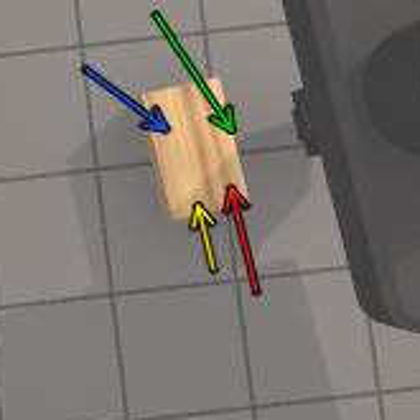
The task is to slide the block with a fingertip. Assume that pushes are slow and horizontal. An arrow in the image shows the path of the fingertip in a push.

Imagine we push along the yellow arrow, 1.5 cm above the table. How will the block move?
It slides along with almost no turn.
